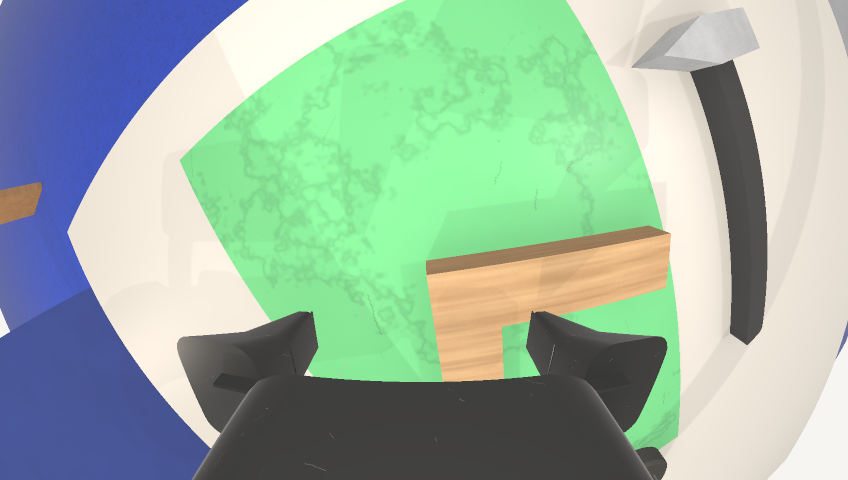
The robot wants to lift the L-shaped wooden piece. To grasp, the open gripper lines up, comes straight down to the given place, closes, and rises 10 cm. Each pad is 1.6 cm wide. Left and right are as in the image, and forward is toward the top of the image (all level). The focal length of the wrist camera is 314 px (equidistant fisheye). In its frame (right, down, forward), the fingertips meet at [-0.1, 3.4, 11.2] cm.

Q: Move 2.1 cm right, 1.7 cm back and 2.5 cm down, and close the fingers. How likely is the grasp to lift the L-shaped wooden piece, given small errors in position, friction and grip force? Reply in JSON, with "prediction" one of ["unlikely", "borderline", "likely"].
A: {"prediction": "likely"}

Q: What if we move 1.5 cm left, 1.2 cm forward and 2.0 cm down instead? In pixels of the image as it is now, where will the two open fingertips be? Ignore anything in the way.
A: [294, 281] and [483, 283]

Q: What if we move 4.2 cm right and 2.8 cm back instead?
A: [425, 389] and [602, 373]
